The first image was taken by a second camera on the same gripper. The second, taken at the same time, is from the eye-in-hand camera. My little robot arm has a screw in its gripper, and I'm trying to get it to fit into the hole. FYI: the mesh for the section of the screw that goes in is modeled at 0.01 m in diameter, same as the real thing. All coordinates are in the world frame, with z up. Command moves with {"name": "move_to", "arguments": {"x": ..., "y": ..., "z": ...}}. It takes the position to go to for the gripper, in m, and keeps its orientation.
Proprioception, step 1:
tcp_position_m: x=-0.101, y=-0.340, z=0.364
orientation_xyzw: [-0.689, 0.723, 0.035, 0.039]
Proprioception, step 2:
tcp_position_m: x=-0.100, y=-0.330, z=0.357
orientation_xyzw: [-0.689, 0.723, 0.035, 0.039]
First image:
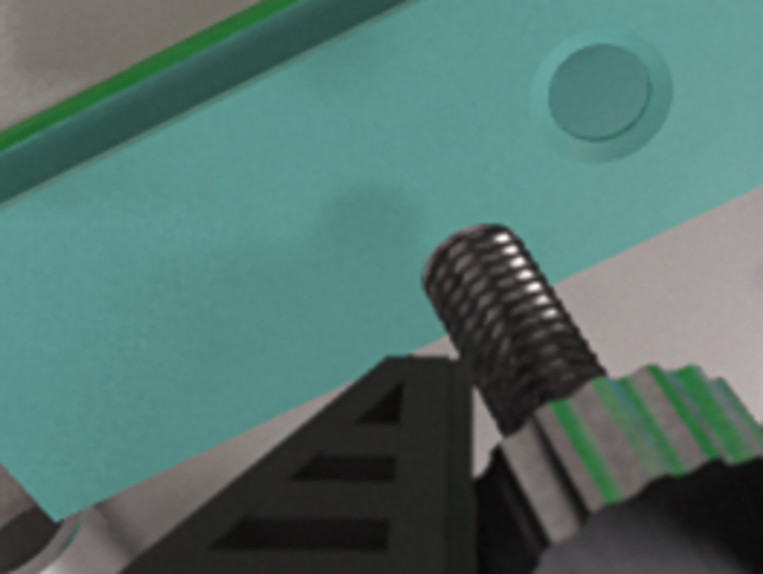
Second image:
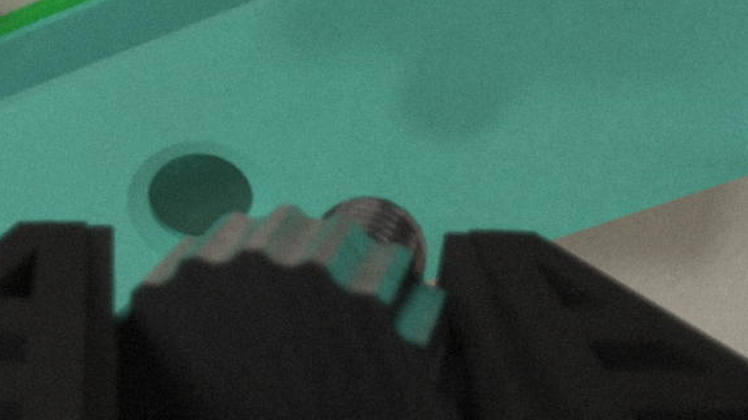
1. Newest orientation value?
[-0.689, 0.723, 0.035, 0.039]

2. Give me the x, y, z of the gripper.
x=-0.100, y=-0.330, z=0.357

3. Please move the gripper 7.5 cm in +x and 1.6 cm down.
{"name": "move_to", "arguments": {"x": -0.025, "y": -0.330, "z": 0.341}}
